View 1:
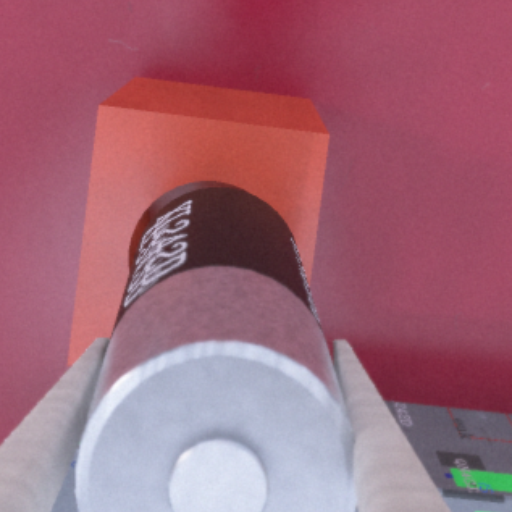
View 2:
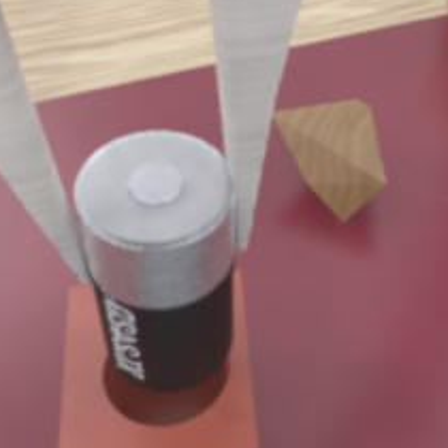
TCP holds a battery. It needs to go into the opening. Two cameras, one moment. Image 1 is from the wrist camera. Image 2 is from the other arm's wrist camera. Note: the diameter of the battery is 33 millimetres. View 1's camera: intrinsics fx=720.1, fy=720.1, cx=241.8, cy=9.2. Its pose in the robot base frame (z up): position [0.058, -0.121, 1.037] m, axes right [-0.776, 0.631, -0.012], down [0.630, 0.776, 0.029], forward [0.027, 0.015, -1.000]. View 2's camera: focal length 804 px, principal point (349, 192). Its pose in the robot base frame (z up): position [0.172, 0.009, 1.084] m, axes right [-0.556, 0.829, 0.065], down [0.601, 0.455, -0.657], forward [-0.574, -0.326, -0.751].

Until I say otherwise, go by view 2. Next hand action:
Tilt the battery's tail end 2.8 degrees left, pivoting on its tip. Shift the battery 2.6 mm left and 2.5 mm toward the camera. Then slide it straight in.
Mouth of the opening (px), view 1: (207, 259)
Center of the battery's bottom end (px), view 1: (217, 268)
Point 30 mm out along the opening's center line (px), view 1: (197, 325)
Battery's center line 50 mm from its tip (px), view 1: (218, 423)
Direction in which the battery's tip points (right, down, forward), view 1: [-0.04, -0.05, 1.00]
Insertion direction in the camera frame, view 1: [0.01, -0.03, 1.00]
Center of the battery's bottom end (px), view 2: (170, 336)
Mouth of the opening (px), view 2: (166, 367)
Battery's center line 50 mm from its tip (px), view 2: (159, 218)
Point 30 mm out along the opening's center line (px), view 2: (154, 307)
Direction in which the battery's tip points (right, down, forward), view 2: [-0.12, 0.65, 0.75]
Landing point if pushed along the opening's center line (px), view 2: (174, 357)
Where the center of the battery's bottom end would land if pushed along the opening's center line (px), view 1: (219, 248)
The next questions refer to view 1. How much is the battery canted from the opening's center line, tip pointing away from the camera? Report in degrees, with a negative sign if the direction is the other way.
-0.6
